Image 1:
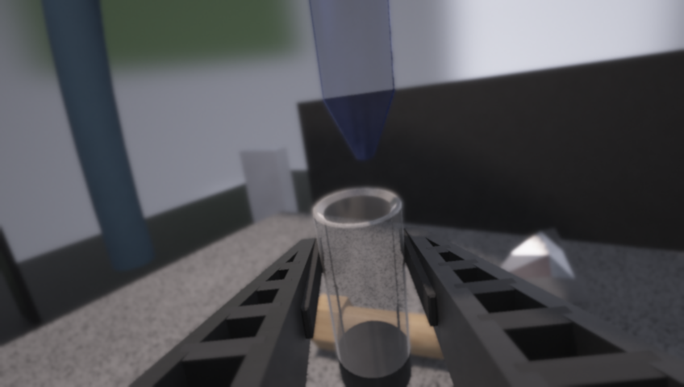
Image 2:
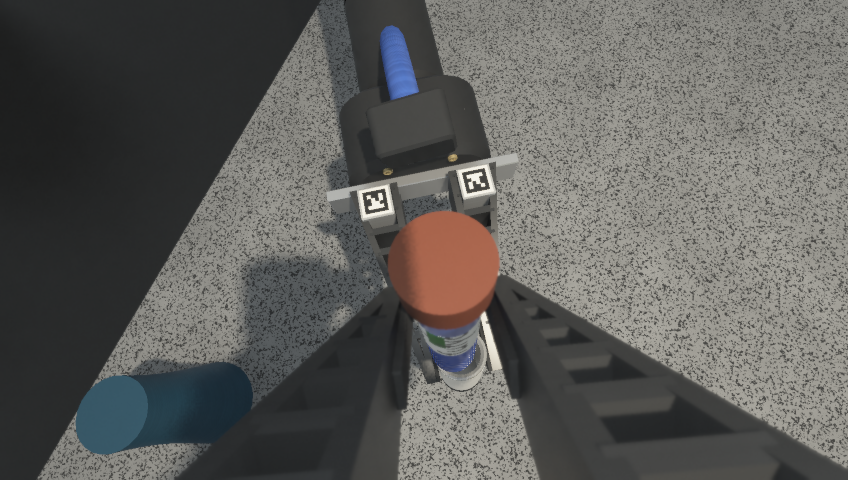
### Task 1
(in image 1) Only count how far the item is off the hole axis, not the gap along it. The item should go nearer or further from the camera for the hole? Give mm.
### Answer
Nearer, 2.3 mm.
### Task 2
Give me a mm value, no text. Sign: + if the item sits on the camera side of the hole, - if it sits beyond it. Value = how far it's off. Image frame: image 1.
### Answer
-2.3
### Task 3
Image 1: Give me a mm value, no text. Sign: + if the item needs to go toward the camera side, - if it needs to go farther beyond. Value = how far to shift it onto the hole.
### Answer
2.3
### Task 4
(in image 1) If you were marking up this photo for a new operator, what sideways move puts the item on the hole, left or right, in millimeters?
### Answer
Left, 3.5 mm
